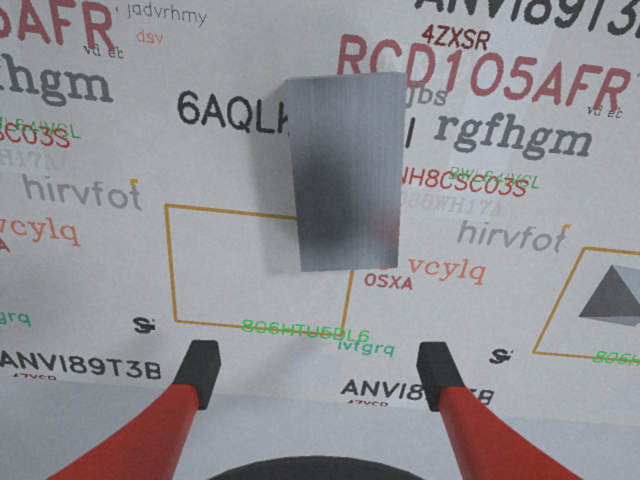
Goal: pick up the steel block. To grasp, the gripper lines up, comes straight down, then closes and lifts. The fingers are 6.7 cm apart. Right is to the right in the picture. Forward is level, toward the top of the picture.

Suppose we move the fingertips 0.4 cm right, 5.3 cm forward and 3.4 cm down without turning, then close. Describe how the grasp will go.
It's held firmly, and lifts cleanly.

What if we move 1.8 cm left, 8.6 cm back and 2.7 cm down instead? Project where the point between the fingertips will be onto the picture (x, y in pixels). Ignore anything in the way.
(284, 442)

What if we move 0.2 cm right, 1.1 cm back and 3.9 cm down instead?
(323, 308)

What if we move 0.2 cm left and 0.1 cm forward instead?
(313, 350)

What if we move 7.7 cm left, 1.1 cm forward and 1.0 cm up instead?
(62, 348)

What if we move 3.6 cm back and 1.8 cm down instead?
(319, 387)

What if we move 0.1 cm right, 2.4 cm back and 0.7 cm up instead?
(321, 420)
